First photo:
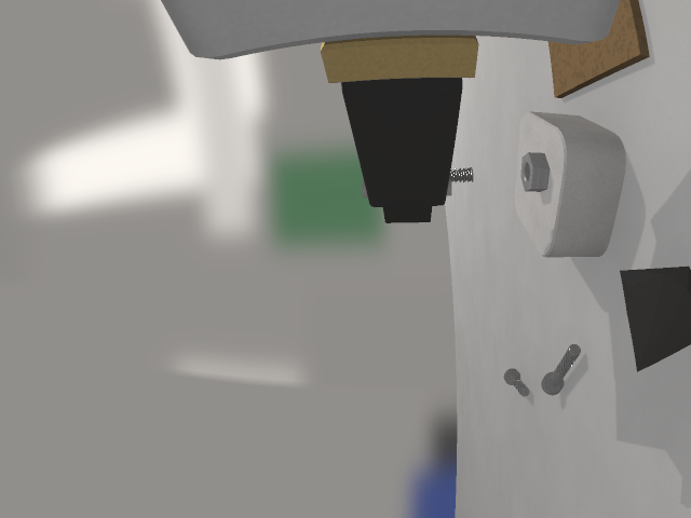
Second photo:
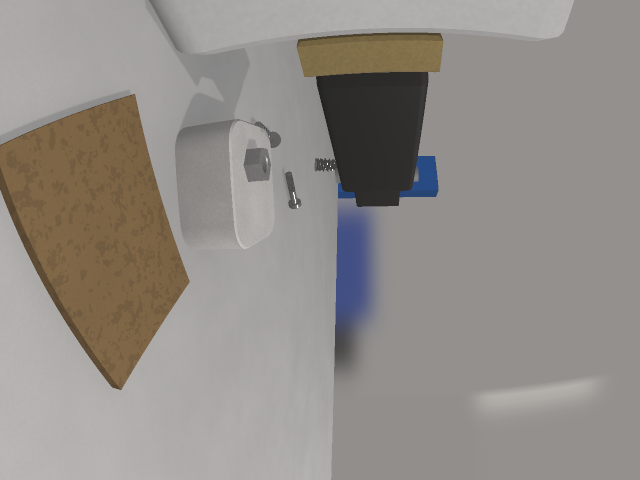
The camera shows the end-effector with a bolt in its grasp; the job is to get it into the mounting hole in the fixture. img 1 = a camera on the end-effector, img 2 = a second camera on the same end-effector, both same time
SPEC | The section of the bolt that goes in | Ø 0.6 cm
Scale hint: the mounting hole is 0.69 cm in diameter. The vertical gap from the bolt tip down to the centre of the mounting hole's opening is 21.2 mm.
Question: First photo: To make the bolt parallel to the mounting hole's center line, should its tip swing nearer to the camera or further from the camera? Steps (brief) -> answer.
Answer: If it were straight, the bolt would be seen about 80° from end-on
It's seen about 86° from end-on
Its tail end leans 86 - 80 = 6° further from the camera, so its tip points nearer to the camera
Answer: further

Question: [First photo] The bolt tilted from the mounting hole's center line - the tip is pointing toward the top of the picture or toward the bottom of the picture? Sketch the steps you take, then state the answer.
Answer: Tip at (472, 174)
10 mm back along its center line: (446, 176)
If it were straight, that would be at (446, 174)
The difference has a component of 1.9 px toward the bottom of the picture
At about 2.61 px/mm, that's 1.9 / 2.61 = 0.7 mm
Its tail end leans asin(0.7 / 10) = 4° that way, so its tip points toward the top of the picture
Answer: up

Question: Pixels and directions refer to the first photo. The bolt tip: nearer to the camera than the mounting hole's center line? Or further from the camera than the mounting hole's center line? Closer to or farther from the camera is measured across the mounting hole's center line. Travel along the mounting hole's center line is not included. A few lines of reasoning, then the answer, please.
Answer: The first photo: tip at (472, 174), mounting hole at (526, 172)
The second photo: tip at (315, 164), mounting hole at (265, 164)
Let g be the gap along the axis, d the offset away from the first photo's camera, and s the offset downward in the first photo
s ≈ 1.2 mm
In the first photo it looks 20.7 mm out along the axis: 0.95 g + 0.32 d = 20.7
In the second photo it looks 1.5 mm across the axis (down is positive): 0.96 d - 0.28 s = 1.5
Solving: g = 21.1 mm, d = 1.9 mm
Answer: further
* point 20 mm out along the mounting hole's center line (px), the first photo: (476, 171)
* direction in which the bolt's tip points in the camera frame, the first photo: [0.96, -0.06, -0.26]
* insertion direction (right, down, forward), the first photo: [0.99, -0.01, -0.14]
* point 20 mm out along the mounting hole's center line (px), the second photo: (311, 161)
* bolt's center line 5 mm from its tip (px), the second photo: (327, 164)
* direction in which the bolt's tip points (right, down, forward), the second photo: [-1.00, -0.04, 0.03]
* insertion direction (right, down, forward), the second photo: [-0.99, 0.01, 0.14]
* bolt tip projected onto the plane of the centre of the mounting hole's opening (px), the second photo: (266, 167)
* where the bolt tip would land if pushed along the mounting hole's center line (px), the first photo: (525, 175)
